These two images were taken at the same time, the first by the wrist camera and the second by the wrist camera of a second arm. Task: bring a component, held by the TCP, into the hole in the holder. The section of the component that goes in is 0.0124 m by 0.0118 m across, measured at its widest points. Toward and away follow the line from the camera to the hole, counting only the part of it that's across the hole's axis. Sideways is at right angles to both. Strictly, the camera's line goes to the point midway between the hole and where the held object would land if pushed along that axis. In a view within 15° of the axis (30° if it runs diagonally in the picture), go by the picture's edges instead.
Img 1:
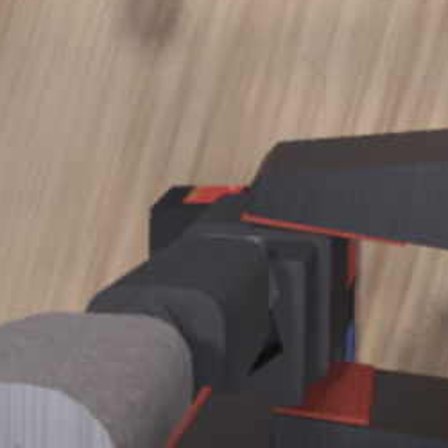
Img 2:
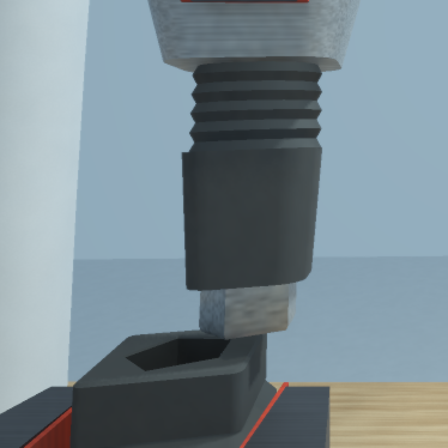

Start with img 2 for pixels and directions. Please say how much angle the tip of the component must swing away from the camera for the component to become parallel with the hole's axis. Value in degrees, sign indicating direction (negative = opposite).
4
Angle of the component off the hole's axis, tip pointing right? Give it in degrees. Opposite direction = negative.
-1
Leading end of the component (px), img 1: (234, 275)
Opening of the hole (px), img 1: (233, 334)
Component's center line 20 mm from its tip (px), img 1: (166, 351)
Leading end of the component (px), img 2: (250, 327)
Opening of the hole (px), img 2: (180, 350)
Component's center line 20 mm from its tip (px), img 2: (255, 174)
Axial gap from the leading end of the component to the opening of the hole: 2.5 mm
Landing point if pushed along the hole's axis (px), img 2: (250, 346)
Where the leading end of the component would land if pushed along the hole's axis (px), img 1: (240, 267)
